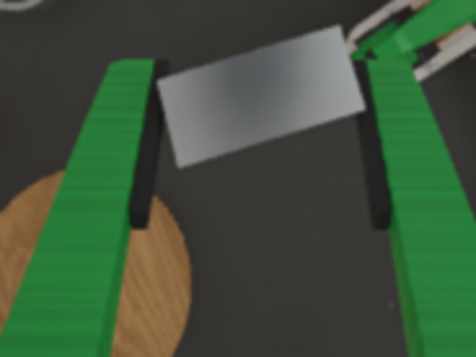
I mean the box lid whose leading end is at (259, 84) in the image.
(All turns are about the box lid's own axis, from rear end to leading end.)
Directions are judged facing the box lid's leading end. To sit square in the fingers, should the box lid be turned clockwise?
No

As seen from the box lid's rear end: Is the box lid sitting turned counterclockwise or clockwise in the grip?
Counterclockwise

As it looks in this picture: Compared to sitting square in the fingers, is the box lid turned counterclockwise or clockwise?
Counterclockwise

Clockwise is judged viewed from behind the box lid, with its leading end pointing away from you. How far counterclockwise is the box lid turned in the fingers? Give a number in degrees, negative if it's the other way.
16
